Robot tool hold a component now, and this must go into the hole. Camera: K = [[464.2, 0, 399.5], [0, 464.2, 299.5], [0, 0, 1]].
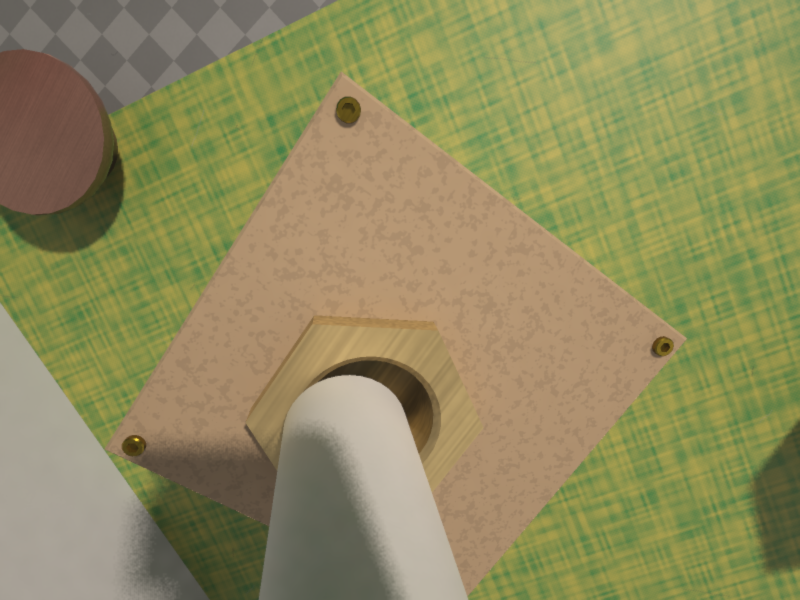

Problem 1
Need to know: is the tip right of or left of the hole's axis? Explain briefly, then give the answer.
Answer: Tip at [346, 431], hole at [368, 425]
Gap along the axis ≈ 2.0 mm
Pushed straight in, it lands at [346, 427]
Its miss has a component of 22.4 px left
Scale that way ≈ 4.19 px/mm
Offset = 22.4 / 4.19 = 5.3 mm
Answer: Left

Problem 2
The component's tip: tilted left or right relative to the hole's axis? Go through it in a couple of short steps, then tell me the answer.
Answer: Tip at [346, 431]
30 mm back along its center line: [354, 524]
If it were straight, that would be at [346, 525]
The difference has a component of 8.8 px right
At about 5.81 px/mm, that's 8.8 / 5.81 = 1.5 mm
Its back end leans asin(1.5 / 30) = 3° that way, so its tip points left
Answer: Left
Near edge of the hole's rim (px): [366, 363]
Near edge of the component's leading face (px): [343, 375]
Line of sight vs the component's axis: 31 deg
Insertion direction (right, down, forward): [-0.11, -0.27, 0.96]
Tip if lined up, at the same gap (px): [368, 429]
